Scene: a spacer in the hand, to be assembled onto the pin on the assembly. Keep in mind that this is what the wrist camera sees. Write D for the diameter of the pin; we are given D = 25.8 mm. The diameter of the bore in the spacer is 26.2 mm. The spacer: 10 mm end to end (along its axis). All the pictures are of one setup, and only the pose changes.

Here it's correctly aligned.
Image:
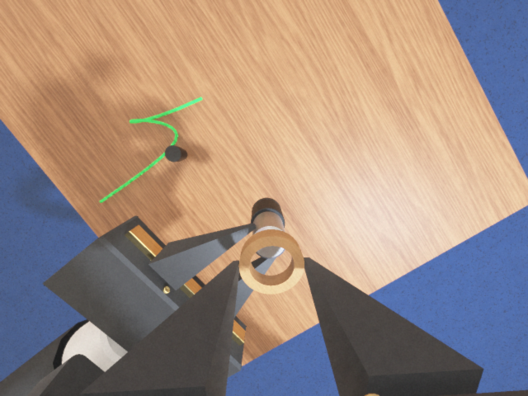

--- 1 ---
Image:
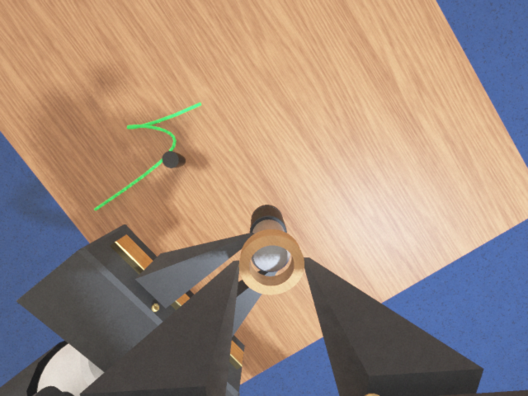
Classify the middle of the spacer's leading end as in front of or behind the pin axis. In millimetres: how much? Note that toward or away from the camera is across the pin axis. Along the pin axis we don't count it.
0.0 mm
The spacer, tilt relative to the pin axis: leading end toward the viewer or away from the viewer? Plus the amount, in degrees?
0°
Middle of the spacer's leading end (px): (270, 257)
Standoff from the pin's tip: 2.0 mm

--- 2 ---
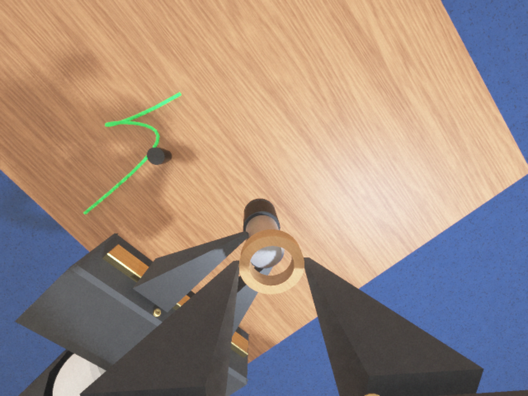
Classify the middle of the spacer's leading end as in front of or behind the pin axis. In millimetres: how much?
Behind, 0.7 mm
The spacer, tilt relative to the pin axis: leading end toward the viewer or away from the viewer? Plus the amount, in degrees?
Away, 3°
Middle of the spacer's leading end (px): (271, 257)
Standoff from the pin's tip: 4.2 mm

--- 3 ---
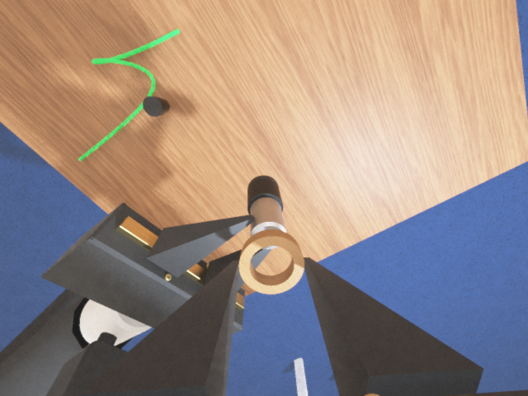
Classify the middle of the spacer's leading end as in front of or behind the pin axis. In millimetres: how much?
Behind, 0.1 mm
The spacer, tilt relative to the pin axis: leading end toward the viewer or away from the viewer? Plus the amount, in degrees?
Away, 17°
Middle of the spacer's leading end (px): (271, 257)
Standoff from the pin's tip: 17.2 mm

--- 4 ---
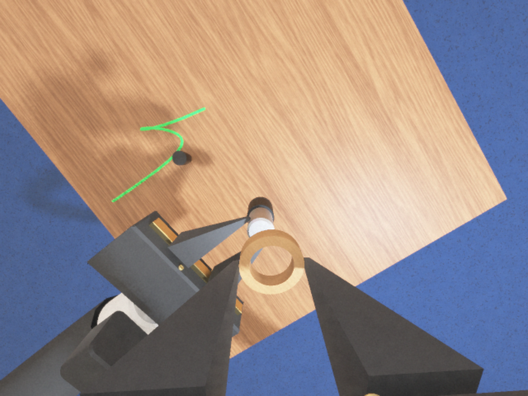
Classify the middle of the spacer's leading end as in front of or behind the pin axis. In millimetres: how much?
In front, 9.8 mm
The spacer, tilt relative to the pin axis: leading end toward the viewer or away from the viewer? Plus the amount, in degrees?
0°
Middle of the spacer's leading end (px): (270, 257)
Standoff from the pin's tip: 61.1 mm

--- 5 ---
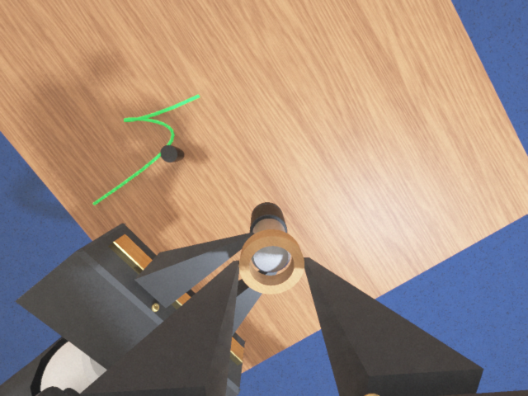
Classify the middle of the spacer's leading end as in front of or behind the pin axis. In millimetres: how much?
0.0 mm
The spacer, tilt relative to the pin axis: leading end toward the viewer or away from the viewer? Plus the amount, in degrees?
0°
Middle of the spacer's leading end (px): (271, 257)
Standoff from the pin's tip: 0.5 mm
